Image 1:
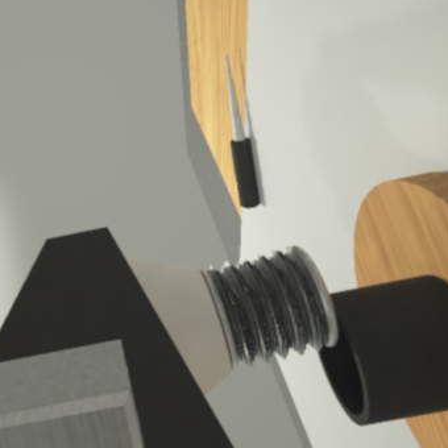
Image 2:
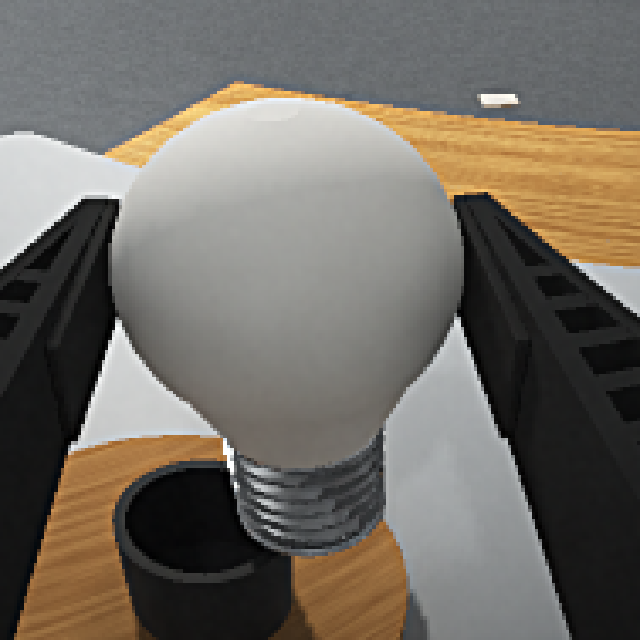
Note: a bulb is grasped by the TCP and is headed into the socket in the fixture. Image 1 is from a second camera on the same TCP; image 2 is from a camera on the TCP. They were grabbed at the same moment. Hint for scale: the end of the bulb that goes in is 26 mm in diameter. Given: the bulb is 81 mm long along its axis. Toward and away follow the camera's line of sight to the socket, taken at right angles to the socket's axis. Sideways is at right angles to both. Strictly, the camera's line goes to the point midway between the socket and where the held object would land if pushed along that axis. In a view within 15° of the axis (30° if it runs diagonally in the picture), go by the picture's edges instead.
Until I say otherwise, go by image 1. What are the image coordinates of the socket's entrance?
(336, 358)
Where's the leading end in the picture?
(315, 293)
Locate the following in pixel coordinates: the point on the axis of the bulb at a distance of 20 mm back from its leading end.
(236, 313)
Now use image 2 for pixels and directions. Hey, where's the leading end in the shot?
(311, 507)
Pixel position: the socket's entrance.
(201, 517)
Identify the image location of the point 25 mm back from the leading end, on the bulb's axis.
(301, 416)
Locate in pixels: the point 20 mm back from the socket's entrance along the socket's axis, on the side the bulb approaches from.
(194, 449)
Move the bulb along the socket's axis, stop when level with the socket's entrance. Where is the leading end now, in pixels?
(311, 517)
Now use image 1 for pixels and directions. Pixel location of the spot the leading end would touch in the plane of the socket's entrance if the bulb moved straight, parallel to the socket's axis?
(327, 291)
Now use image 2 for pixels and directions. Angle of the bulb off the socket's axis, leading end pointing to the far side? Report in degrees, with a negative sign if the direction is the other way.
0
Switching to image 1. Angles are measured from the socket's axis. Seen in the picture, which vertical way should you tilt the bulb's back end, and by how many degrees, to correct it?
Up, 3°
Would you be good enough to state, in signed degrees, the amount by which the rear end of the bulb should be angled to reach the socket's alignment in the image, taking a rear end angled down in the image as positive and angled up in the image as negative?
-3°
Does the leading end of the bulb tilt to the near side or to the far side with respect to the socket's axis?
near side
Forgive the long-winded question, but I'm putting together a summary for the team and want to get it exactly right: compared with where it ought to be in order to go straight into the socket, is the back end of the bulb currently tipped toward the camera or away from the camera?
Away
